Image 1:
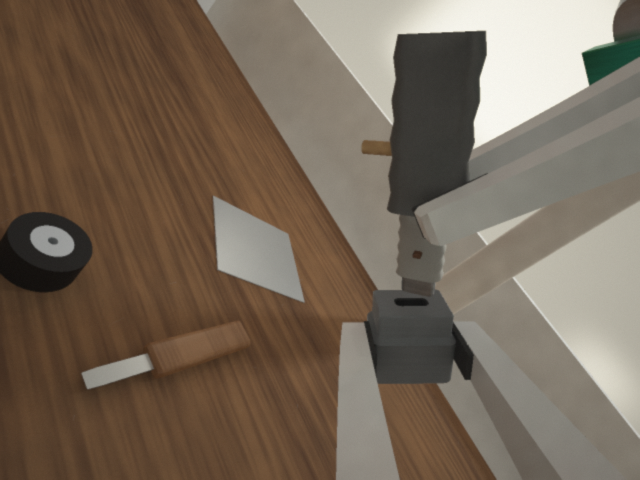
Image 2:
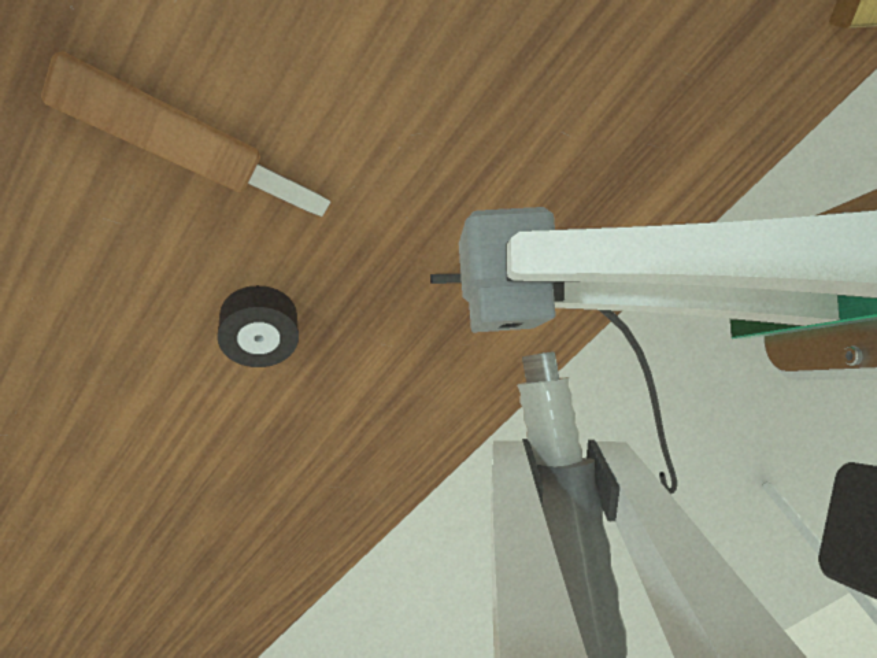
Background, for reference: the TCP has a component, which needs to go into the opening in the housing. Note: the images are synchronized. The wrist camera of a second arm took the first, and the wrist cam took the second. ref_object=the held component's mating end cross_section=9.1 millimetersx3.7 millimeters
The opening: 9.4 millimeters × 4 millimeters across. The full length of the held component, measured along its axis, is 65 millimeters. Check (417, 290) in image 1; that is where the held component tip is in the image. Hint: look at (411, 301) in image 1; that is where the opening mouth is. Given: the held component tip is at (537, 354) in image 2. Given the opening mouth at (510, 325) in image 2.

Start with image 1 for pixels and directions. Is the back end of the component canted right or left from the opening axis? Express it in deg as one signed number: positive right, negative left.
-0.1

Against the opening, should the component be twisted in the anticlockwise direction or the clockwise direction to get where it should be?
anticlockwise

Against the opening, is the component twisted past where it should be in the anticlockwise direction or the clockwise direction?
clockwise

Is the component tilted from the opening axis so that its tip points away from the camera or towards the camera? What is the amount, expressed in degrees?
away, 5.9 degrees

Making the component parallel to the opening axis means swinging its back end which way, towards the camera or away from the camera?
away

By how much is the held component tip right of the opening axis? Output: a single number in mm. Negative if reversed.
1.6

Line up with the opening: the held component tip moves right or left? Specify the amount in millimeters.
left, 1.6 mm

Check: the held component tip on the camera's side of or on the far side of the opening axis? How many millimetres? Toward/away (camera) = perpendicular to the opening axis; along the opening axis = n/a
camera's side, 5.5 mm

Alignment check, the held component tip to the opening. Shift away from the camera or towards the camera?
away

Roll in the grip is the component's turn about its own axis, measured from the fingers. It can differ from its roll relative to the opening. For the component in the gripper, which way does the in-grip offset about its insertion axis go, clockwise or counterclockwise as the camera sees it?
clockwise
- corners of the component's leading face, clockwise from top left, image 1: (404, 284), (434, 290), (431, 297), (401, 290)
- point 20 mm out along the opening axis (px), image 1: (416, 240)
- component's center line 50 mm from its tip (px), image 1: (434, 105)
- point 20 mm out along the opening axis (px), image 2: (517, 414)
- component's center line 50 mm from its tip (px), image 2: (578, 577)
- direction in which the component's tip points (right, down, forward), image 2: [-0.17, -0.98, 0.07]
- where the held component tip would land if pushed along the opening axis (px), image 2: (535, 324)
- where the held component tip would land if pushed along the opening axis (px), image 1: (415, 311)

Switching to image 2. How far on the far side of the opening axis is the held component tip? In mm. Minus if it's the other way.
1.1

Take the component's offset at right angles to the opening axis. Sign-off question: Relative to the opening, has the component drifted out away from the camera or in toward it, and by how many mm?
Out away from the camera, 1.1 mm

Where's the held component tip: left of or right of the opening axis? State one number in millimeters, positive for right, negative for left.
5.6

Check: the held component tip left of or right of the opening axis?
right
